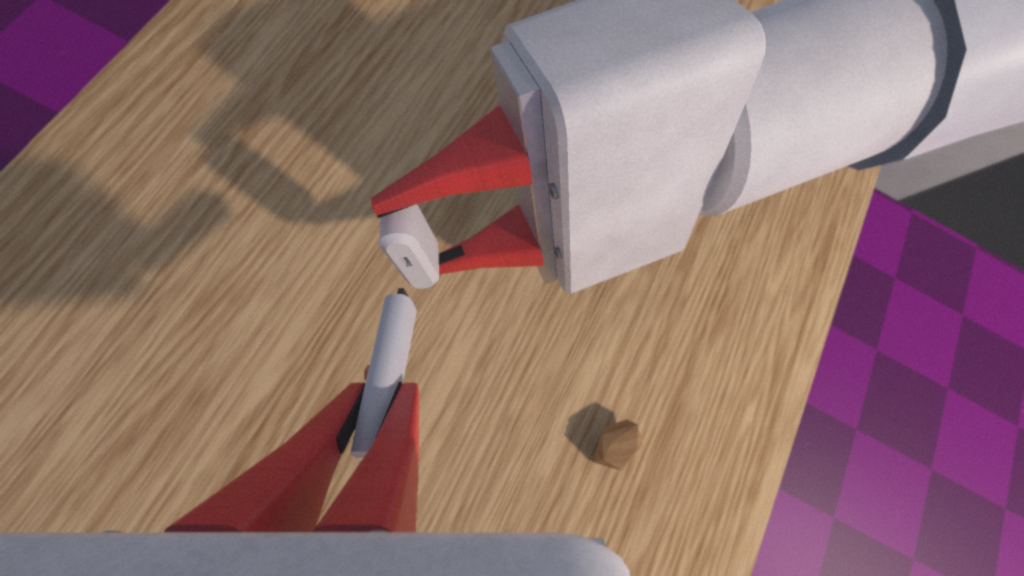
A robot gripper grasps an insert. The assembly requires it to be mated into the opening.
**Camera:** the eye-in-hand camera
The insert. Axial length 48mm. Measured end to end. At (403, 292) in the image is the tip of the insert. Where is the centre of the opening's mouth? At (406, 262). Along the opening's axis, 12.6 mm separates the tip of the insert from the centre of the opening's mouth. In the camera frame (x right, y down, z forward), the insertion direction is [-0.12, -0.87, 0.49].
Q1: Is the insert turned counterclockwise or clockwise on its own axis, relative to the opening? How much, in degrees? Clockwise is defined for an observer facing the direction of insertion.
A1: Unclear from this view: probably between 9° clockwise and 19° counterclockwise. A closer look or another angle would help.
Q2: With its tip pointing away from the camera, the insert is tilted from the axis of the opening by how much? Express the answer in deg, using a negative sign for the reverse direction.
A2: 5
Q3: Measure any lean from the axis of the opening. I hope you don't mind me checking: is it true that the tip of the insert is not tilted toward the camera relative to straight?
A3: Yes
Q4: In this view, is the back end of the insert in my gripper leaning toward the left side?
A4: Yes
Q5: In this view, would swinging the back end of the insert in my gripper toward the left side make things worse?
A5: Yes
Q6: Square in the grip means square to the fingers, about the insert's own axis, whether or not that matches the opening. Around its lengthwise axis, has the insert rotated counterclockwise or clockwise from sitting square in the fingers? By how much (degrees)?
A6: Hard to tell from this view: probably between 9° clockwise and 19° counterclockwise. A closer look or another angle would help.
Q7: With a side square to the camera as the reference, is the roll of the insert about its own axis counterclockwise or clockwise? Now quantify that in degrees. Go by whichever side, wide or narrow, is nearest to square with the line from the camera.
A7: Can't tell exactly from this view: probably between 16° counterclockwise and 44° counterclockwise. A closer look or another angle would help.
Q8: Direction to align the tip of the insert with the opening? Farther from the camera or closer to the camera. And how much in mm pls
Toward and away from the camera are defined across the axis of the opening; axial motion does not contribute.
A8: Farther, 2.1 mm
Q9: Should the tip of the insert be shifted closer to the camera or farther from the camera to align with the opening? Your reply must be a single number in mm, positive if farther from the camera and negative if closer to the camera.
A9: 2.1
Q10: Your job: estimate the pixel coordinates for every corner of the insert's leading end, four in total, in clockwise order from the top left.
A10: (398, 287), (403, 287), (408, 296), (403, 297)
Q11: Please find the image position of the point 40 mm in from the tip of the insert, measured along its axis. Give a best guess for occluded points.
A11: (376, 423)
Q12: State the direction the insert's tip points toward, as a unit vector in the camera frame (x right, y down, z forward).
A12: [0.01, -0.81, 0.58]
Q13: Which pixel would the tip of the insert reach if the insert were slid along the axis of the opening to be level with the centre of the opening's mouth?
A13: (404, 258)
